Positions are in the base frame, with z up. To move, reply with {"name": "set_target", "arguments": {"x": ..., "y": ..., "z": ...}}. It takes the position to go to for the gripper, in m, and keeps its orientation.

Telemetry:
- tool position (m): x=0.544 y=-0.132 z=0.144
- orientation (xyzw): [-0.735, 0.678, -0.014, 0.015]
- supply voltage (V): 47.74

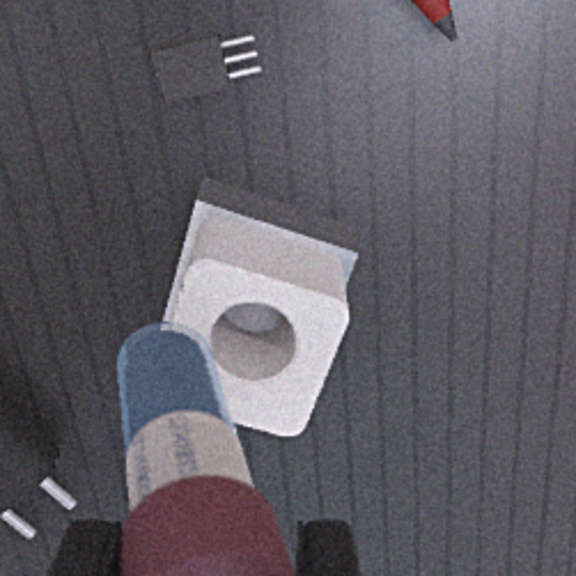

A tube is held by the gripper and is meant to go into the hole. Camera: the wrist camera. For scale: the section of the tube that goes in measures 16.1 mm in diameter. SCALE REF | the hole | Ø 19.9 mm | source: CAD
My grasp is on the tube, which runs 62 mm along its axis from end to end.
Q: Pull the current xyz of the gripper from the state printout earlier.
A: x=0.544 y=-0.132 z=0.144
